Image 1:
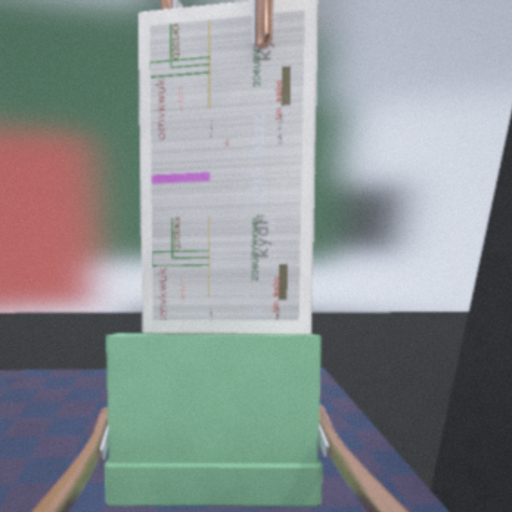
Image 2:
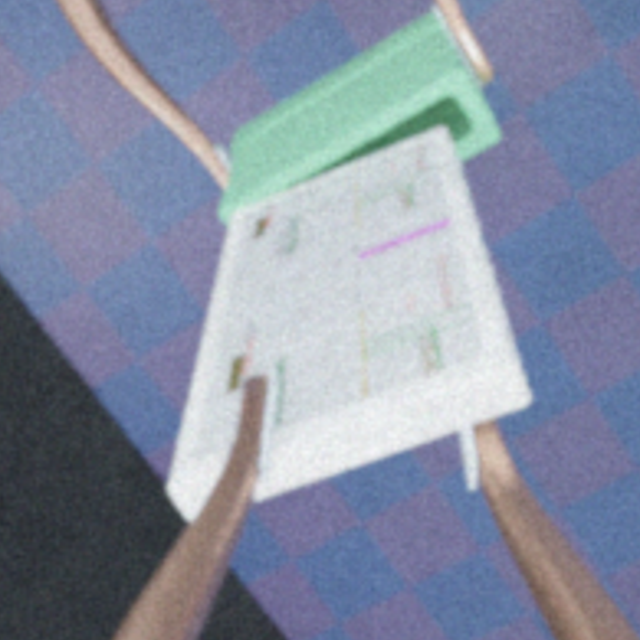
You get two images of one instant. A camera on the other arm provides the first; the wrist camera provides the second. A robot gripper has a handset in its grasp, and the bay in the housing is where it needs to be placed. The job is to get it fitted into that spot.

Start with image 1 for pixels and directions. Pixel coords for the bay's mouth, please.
(213, 334)

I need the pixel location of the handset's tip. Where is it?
(225, 333)

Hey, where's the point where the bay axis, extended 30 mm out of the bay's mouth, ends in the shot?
(213, 253)

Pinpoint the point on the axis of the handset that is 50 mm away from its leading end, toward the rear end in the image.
(225, 197)

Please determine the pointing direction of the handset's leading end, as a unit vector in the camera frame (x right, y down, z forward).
[0.00, 1.00, 0.09]

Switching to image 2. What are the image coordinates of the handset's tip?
(342, 183)

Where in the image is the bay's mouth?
(357, 175)

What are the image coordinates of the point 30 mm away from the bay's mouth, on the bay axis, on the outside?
(359, 221)

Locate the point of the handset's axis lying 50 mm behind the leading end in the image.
(343, 269)

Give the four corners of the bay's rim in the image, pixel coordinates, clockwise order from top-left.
(242, 216), (454, 92), (477, 132), (267, 251)

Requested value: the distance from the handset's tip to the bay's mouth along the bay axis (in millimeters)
0.4 mm

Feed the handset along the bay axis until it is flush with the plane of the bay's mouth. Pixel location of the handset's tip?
(342, 182)

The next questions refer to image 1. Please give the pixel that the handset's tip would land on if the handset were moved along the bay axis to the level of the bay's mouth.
(225, 334)

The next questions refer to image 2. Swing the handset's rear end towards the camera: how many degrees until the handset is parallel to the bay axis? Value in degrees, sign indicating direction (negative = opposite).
0

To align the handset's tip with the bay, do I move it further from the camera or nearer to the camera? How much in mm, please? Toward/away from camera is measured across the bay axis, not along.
nearer, 2.2 mm

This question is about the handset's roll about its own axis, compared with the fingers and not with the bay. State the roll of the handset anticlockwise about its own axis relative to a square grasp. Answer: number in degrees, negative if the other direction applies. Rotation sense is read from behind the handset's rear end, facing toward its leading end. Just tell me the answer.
24

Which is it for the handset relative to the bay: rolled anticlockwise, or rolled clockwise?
clockwise

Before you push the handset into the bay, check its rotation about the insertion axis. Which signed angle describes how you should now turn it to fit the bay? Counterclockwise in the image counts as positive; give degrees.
+8°

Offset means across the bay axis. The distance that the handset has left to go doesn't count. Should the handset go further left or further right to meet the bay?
right

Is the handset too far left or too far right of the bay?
left

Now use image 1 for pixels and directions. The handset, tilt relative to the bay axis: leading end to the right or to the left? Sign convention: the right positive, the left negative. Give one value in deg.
0
